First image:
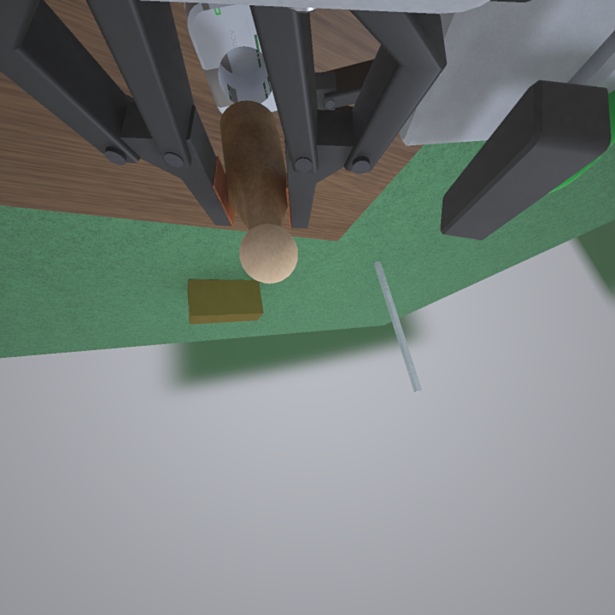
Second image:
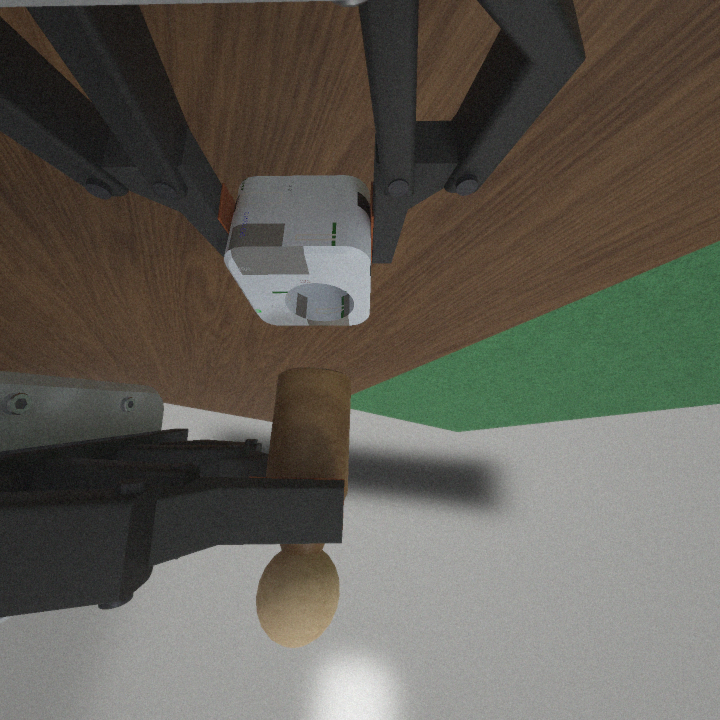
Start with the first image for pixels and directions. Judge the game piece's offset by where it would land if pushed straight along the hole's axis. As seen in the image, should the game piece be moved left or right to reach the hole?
Right

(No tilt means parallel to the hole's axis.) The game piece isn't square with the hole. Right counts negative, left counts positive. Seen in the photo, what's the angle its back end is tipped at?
2°

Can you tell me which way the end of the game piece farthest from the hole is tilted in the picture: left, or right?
Left
